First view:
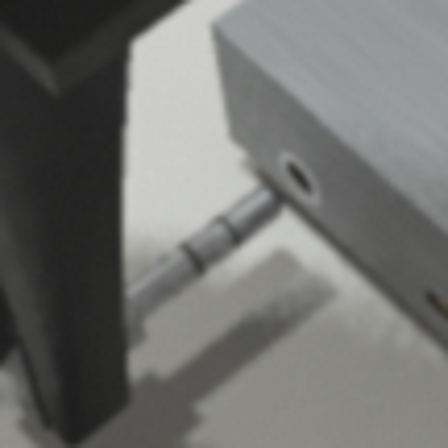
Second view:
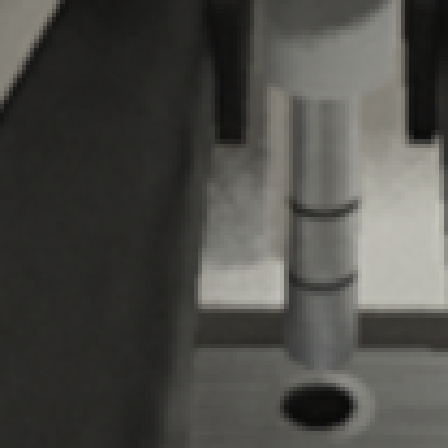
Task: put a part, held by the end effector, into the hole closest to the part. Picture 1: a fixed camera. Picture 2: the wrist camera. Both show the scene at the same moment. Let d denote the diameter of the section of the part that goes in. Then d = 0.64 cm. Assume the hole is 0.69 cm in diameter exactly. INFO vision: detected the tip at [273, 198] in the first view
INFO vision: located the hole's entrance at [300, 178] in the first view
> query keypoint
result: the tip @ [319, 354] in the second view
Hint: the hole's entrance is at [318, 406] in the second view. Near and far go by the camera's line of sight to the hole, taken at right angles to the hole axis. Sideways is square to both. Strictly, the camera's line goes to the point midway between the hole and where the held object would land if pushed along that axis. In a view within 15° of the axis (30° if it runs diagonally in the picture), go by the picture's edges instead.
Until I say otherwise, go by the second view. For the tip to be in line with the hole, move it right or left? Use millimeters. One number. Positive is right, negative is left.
0.0
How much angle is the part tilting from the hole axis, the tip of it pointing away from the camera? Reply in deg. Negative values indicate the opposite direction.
0
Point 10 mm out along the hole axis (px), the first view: [252, 214]
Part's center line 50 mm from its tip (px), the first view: [18, 389]
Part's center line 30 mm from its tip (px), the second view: [325, 62]
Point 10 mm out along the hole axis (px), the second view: [320, 314]
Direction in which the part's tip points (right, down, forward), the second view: [-0.02, 0.90, 0.44]
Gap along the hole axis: 5.7 mm
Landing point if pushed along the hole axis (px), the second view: [318, 406]
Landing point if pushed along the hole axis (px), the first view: [300, 178]
